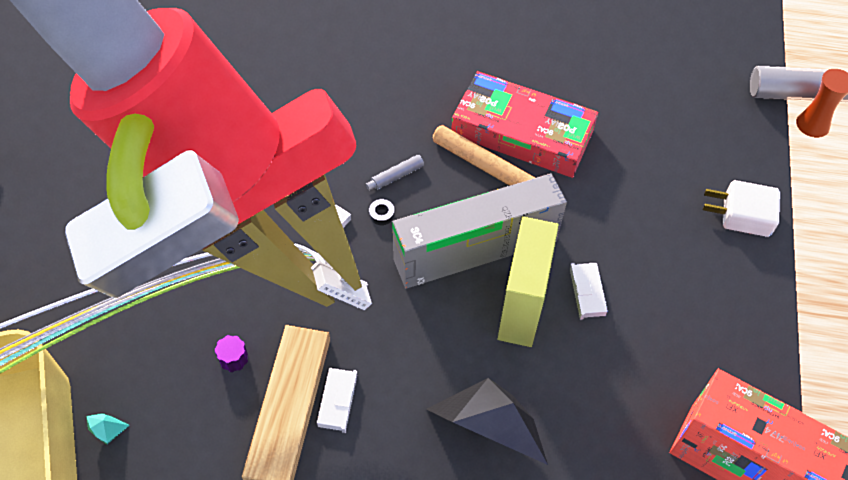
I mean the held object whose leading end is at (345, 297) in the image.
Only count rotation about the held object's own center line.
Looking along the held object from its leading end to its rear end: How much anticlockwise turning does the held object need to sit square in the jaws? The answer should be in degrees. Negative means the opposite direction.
-19

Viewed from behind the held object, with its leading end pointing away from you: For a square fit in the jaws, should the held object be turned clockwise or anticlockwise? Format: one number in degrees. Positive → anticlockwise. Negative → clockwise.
19
